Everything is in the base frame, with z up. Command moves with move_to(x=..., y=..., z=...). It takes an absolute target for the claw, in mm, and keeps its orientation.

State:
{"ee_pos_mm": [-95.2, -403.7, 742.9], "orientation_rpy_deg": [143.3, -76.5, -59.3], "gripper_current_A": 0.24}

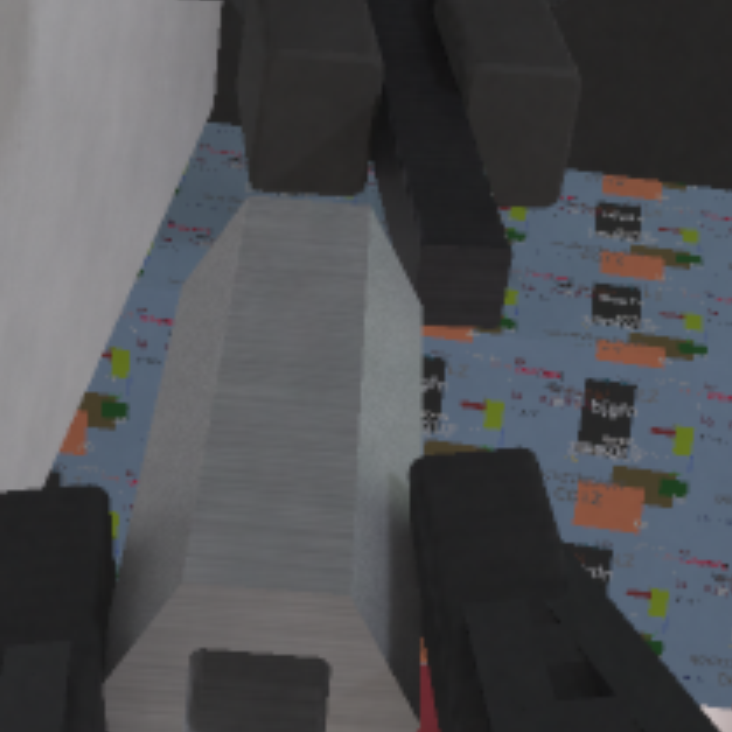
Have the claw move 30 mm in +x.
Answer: move_to(x=-65.2, y=-403.7, z=742.9)
